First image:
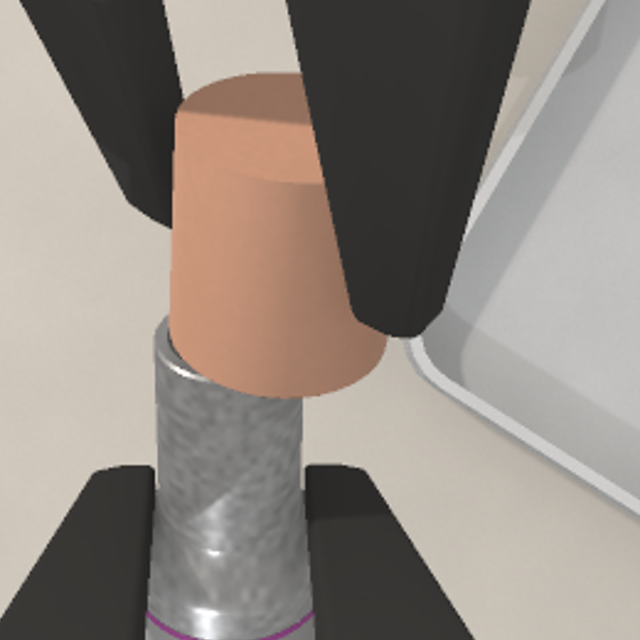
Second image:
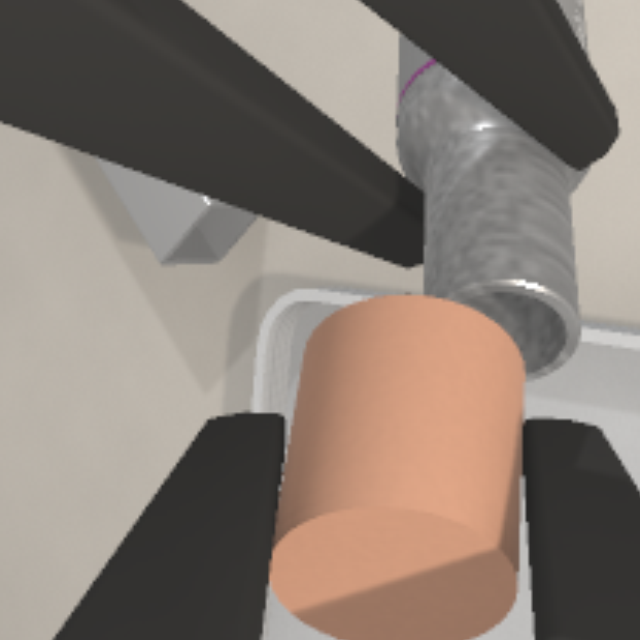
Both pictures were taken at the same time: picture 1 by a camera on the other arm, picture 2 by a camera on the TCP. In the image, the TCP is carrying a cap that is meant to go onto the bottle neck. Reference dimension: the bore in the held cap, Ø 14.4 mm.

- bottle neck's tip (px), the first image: [229, 335]
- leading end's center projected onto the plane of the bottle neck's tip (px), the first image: [277, 379]
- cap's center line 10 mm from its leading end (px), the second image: [403, 470]
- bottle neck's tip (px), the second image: [501, 336]
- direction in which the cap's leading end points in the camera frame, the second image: [0.06, -0.61, 0.79]
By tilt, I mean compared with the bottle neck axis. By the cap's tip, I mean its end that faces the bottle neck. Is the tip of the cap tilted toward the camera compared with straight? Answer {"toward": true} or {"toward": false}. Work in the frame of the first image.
{"toward": false}
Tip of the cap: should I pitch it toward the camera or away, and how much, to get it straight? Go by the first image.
Toward, 2.1°
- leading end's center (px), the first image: [277, 329]
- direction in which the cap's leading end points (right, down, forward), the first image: [-0.05, 0.90, 0.43]
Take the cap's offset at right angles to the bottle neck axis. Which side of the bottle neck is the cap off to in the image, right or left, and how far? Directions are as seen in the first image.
Right, 4.2 mm
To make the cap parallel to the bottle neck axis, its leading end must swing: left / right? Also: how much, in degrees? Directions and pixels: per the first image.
2.8 deg right
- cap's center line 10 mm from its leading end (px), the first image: [285, 228]
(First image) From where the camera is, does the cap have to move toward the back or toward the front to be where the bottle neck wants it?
back
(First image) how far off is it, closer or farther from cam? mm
closer, 6.5 mm
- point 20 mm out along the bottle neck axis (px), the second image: [508, 543]
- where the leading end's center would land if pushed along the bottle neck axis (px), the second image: [415, 319]
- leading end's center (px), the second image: [414, 367]
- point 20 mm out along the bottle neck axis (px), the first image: [228, 134]
